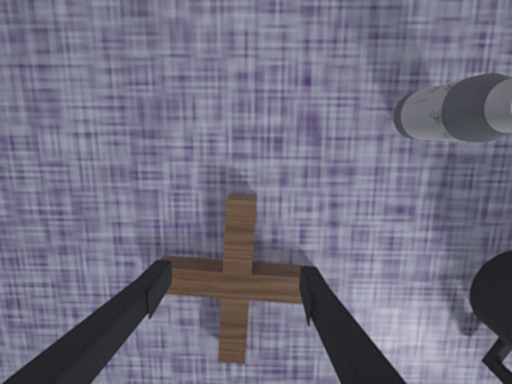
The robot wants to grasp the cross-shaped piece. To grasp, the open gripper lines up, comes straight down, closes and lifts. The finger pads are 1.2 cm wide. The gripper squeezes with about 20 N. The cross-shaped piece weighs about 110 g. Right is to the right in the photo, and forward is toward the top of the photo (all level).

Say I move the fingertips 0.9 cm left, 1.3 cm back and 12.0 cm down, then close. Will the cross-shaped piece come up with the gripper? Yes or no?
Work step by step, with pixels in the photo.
Open fingertips: [200, 225] and [272, 228]
Their height above the table: 1.0 cm
Way in: clear.
The fingers overlap it by 1.6 cm from their tips.
Width at the pads: 2.4 cm
Once gripped, the pads press on it head-on.
Weight: about 110 g
Center of mass: [237, 279], 4.9 cm horizontally from the middle of where it's gripped
The pads can hold that.
Answer: Yes

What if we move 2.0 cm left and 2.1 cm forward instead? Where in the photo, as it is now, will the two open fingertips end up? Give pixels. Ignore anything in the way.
[128, 231] and [259, 236]

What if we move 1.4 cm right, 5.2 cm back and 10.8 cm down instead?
[226, 272] and [299, 275]
